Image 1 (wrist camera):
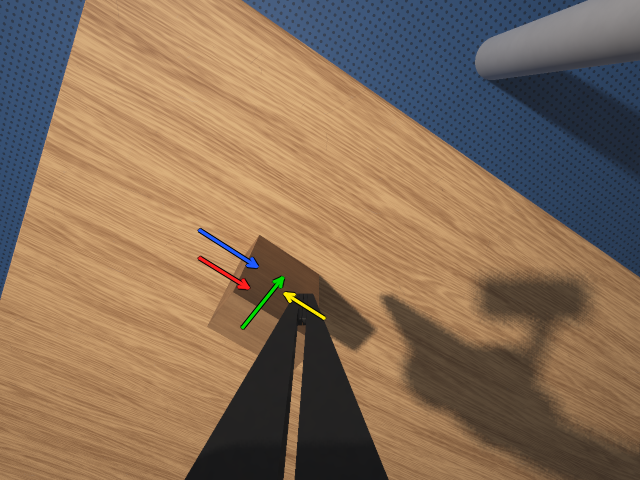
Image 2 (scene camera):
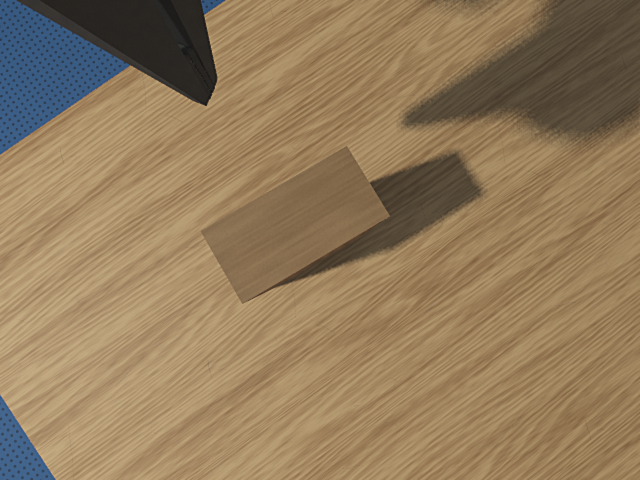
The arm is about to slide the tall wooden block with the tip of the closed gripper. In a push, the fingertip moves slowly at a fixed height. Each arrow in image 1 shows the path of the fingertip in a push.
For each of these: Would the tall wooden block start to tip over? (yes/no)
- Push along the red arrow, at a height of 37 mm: no
